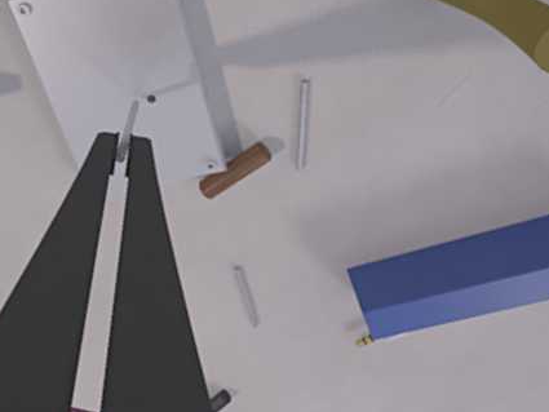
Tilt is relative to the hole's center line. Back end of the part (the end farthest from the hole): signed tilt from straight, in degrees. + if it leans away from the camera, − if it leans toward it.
-4.1°
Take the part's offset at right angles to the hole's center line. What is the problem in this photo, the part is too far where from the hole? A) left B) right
A
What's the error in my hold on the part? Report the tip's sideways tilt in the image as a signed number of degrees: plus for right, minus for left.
3.1°
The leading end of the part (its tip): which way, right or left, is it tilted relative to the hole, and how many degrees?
Right, 3.1°
